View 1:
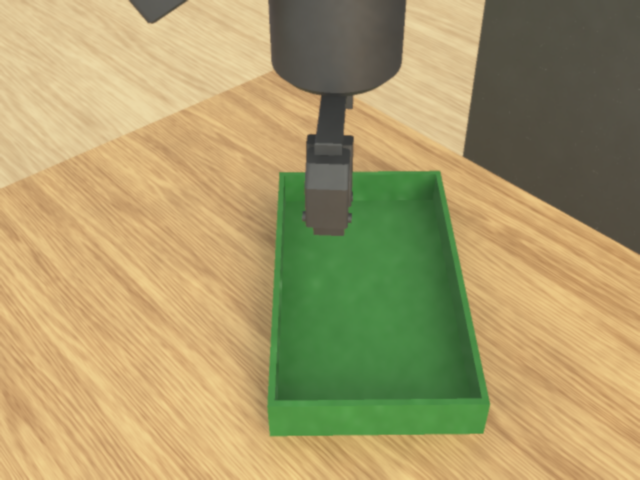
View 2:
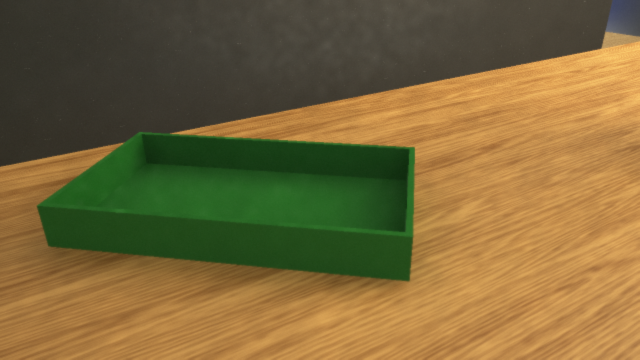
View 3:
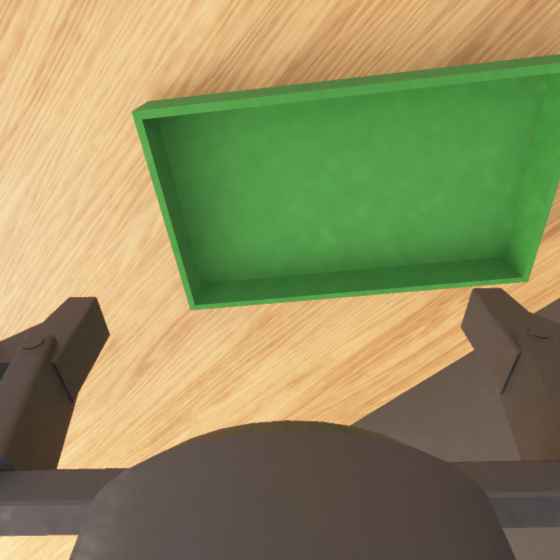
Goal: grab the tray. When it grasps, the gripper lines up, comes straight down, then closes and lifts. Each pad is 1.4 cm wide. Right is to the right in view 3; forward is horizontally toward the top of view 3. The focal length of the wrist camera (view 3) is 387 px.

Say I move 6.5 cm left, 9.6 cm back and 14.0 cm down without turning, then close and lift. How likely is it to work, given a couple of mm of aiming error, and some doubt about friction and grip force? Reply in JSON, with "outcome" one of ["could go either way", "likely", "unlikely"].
{"outcome": "unlikely"}

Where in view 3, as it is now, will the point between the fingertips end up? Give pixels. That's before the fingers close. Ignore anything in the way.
(190, 294)

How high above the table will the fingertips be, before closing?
0.5 cm

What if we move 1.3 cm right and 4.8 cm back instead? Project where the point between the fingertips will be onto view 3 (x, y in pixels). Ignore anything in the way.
(319, 419)

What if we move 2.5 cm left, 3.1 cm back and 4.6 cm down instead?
(224, 301)

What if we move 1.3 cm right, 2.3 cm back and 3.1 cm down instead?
(317, 309)

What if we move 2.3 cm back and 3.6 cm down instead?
(282, 300)

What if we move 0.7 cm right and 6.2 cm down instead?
(298, 218)

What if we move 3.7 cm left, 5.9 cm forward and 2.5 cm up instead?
(30, 97)

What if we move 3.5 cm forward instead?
(285, 194)

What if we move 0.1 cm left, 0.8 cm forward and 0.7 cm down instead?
(279, 274)
